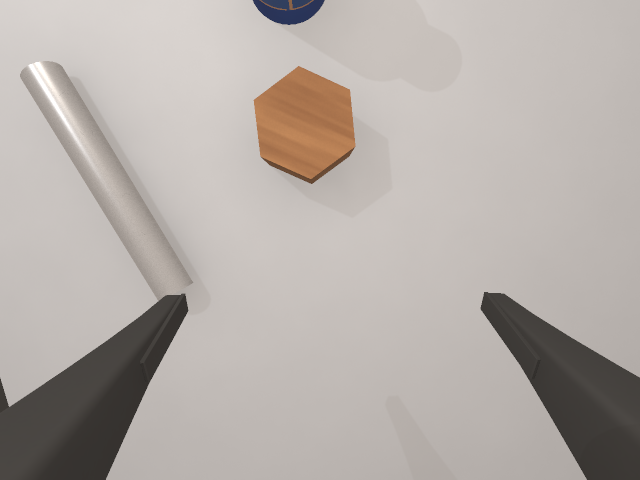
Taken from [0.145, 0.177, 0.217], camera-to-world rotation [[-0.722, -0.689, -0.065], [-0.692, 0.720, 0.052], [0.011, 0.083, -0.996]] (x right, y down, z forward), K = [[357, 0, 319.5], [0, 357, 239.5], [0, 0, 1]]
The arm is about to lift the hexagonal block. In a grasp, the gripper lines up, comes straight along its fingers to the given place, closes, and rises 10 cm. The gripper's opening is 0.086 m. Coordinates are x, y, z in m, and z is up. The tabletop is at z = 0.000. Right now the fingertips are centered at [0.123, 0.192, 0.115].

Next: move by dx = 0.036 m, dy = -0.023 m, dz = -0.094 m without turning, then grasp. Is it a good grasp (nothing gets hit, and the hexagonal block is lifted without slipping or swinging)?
No

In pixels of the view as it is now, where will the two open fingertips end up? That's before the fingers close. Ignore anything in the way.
[229, 183] and [386, 183]

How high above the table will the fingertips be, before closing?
0.020 m

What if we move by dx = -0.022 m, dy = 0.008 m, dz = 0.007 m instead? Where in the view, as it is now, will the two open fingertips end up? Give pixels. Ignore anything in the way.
[218, 383] and [526, 381]

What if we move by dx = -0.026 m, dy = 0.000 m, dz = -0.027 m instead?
[266, 330] and [496, 329]

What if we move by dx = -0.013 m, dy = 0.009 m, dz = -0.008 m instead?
[208, 343] and [478, 341]

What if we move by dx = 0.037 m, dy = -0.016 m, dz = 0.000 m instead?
[128, 173] and [432, 173]

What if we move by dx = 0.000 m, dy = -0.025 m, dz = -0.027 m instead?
[259, 234] and [495, 233]

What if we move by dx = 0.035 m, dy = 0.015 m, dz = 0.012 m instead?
[28, 261] and [367, 259]

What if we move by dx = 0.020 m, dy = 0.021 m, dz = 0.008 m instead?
[69, 312] and [389, 310]
